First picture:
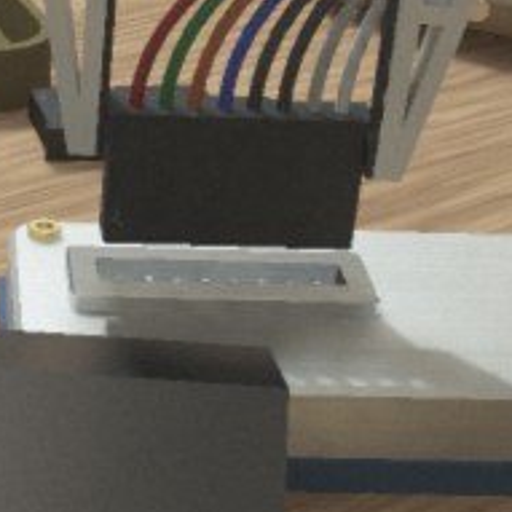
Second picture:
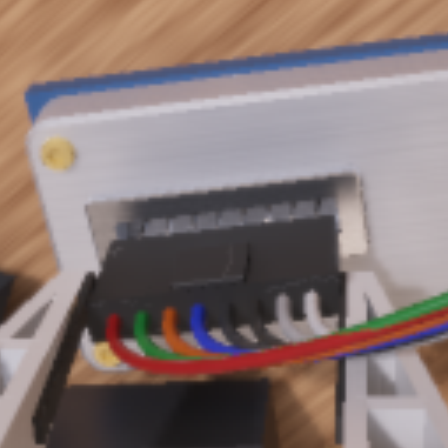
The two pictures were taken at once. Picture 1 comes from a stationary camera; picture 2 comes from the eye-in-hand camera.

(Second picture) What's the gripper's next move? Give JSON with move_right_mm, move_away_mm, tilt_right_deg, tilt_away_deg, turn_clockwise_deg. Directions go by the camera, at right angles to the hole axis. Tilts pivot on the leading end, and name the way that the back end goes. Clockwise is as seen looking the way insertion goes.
{"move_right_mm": 0.0, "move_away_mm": 0.0, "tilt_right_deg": 0, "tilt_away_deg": 0, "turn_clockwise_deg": 0}

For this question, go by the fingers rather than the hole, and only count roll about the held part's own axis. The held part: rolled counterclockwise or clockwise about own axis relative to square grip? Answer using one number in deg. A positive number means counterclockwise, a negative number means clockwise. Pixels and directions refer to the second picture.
8

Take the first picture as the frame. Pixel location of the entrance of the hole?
(220, 271)

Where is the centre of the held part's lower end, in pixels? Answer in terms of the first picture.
(224, 237)

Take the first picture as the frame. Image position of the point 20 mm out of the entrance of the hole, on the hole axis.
(233, 148)

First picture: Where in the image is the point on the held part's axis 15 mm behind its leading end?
(234, 144)

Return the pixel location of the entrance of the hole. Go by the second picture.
(228, 229)

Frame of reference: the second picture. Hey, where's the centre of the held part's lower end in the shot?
(225, 245)

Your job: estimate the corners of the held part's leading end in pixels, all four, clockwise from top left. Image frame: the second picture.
(109, 240), (335, 213), (341, 250), (118, 276)

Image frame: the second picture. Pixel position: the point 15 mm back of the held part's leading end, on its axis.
(216, 290)

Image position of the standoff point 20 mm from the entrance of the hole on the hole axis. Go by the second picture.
(216, 288)

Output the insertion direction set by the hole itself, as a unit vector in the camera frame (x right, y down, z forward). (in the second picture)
[-0.02, -0.47, 0.88]

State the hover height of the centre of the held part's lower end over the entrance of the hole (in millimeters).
5.7 mm

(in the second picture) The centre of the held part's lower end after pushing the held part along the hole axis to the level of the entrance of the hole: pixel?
(228, 229)

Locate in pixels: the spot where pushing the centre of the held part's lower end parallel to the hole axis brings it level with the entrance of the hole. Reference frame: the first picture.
(220, 271)

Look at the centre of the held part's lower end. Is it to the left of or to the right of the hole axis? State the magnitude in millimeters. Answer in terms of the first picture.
0.0 mm
